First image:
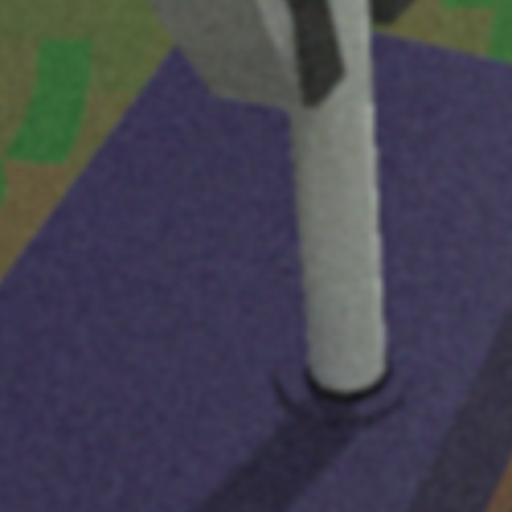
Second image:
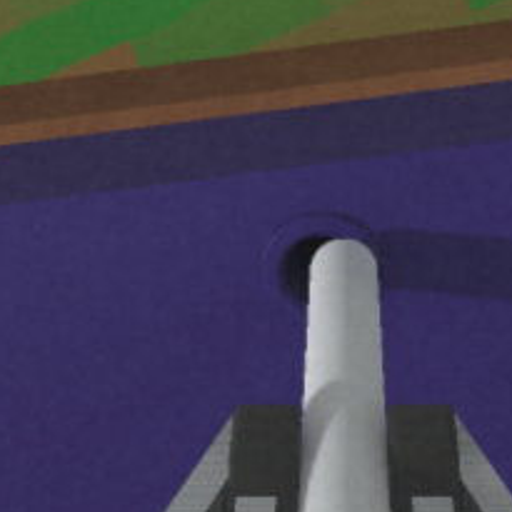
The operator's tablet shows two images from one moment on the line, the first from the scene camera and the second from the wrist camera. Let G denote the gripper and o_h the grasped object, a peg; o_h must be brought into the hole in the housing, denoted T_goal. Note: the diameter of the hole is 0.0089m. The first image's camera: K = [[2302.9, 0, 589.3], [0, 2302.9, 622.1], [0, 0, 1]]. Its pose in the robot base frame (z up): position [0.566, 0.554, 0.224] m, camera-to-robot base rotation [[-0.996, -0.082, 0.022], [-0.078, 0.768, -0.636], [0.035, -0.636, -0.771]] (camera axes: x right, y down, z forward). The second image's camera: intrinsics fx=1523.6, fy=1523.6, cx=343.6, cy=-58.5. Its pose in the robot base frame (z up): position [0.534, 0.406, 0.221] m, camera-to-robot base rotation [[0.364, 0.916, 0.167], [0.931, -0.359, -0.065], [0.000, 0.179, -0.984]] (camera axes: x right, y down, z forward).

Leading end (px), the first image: [347, 364]
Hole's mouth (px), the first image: [344, 370]
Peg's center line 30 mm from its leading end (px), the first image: [332, 137]
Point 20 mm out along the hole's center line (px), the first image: [335, 227]
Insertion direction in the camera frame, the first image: [-0.04, 0.64, 0.77]
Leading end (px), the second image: [344, 270]
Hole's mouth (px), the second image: [321, 273]
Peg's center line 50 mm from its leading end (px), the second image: [344, 501]
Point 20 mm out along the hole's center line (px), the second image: [318, 347]
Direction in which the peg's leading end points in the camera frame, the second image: [0.00, -0.18, 0.98]
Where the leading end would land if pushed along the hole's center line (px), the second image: [344, 256]
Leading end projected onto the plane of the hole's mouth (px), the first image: [348, 392]
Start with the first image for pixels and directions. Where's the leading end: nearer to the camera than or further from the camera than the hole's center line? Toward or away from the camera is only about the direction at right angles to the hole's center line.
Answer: Nearer
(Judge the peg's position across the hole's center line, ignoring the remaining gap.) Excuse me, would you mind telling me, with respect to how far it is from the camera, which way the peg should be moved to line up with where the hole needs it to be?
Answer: Farther from the camera
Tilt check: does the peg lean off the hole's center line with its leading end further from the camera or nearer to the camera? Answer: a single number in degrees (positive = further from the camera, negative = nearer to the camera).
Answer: 0
